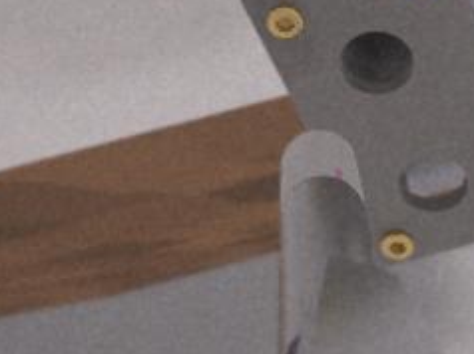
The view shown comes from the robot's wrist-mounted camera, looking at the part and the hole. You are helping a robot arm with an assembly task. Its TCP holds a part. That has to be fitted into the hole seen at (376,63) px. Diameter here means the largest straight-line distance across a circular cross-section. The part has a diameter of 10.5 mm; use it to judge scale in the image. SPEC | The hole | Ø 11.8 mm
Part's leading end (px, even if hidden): (318, 164)
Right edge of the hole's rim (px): (413, 65)
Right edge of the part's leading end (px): (354, 165)
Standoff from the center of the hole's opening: 18.4 mm
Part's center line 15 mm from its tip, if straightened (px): (311, 246)
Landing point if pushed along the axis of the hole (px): (325, 88)

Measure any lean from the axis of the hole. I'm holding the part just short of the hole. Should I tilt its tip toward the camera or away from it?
Toward the camera.

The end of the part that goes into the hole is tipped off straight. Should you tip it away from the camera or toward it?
toward

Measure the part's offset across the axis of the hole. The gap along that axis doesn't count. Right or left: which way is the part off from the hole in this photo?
It's off to the left.

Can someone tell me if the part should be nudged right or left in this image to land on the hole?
It should be nudged right.

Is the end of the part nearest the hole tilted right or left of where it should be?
left

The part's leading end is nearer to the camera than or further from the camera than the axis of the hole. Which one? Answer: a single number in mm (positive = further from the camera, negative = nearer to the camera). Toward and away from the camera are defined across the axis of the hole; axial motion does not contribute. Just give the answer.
5.3

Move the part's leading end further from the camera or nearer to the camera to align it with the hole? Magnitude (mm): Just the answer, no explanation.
5.3 mm nearer
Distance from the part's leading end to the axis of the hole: 9.7 mm
